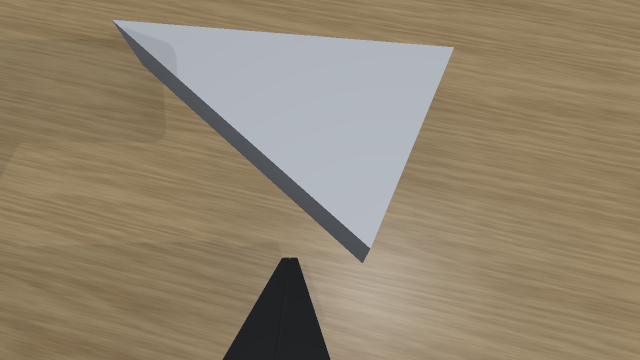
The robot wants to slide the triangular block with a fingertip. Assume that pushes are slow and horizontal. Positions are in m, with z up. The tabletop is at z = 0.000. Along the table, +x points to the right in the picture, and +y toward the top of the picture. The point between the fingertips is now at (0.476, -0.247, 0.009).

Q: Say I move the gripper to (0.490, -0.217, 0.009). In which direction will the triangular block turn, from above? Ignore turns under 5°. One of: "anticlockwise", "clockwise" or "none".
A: anticlockwise

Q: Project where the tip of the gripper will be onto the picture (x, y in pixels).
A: (337, 173)

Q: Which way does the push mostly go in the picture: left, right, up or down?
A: up
